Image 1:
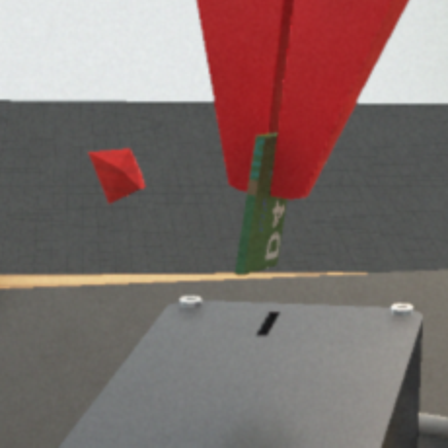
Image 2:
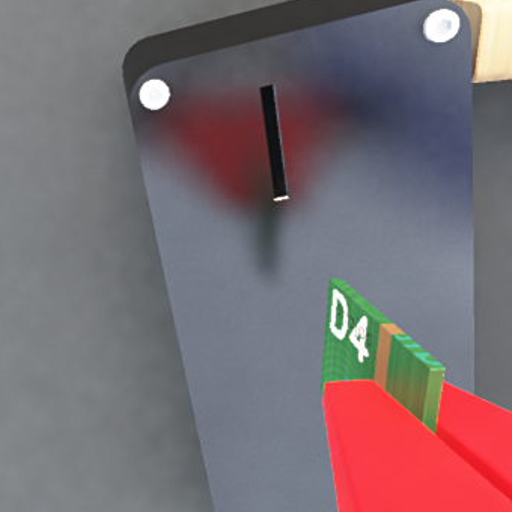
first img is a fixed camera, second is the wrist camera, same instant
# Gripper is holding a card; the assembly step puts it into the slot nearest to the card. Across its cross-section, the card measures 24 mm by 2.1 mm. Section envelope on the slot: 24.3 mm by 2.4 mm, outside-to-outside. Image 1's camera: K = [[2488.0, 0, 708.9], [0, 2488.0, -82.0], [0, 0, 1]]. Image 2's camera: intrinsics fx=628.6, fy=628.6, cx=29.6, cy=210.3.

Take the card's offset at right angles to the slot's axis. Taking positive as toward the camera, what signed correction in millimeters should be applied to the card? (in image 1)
-33 mm
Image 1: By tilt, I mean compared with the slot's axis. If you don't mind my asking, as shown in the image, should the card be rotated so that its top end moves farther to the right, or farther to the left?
Its top end should move 7° farther to the left.
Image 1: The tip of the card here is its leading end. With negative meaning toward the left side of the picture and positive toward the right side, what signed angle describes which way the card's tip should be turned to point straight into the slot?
+7°
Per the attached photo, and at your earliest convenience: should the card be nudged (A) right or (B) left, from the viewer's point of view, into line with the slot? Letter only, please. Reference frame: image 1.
A
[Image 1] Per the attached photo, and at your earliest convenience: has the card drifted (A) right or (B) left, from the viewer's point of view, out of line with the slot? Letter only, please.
B
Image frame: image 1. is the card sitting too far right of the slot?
no
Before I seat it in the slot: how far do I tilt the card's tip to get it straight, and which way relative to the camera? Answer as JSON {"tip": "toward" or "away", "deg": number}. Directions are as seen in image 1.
{"tip": "away", "deg": 4}
